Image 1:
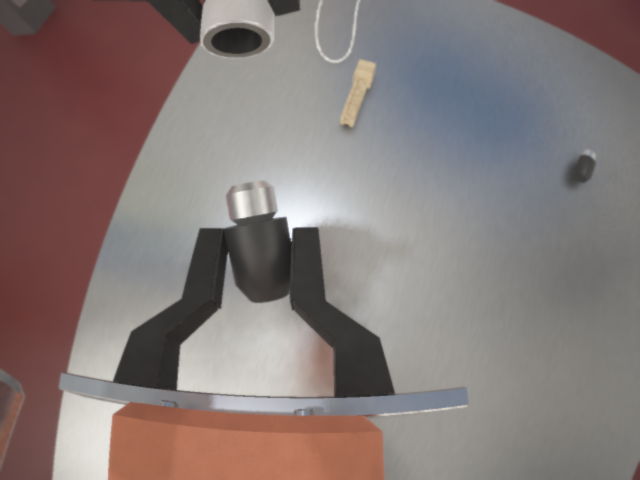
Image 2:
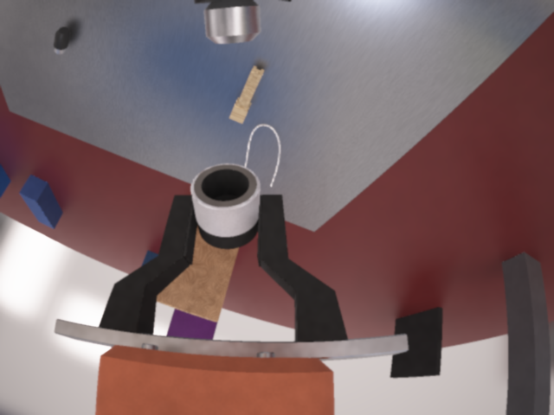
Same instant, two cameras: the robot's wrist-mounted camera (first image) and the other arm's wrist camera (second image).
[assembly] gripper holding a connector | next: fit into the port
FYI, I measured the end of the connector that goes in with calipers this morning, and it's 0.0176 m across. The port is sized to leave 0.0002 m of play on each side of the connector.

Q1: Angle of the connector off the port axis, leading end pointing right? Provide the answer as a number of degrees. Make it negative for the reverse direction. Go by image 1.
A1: -8
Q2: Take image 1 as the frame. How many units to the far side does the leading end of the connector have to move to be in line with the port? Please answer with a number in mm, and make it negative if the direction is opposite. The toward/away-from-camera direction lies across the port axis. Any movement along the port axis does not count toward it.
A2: -14.8
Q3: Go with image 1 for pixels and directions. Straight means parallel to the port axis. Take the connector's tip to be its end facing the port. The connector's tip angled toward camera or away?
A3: toward
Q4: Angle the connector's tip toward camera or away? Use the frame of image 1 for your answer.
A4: away
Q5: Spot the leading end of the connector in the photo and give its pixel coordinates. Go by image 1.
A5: (248, 183)
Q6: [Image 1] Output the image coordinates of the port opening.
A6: (236, 41)
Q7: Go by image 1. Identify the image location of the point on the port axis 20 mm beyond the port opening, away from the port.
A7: (235, 91)
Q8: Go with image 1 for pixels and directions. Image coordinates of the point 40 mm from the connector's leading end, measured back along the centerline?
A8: (268, 292)
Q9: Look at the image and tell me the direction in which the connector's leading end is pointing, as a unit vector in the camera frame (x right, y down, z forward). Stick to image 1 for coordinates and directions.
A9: [-0.17, -0.98, -0.13]
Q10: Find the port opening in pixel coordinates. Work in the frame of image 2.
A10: (225, 184)
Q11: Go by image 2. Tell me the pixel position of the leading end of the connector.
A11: (233, 41)
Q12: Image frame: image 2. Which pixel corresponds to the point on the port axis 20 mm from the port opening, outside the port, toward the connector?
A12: (222, 139)
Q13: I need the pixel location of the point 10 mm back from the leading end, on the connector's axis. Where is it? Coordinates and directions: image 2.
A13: (232, 11)
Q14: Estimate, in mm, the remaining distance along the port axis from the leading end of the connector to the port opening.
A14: 49.2 mm
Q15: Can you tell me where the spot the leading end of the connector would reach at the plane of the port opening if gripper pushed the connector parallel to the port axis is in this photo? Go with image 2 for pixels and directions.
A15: (236, 159)
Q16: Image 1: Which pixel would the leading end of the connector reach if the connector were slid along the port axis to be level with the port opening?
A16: (247, 61)
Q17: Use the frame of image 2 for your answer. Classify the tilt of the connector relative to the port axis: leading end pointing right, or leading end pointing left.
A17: Right
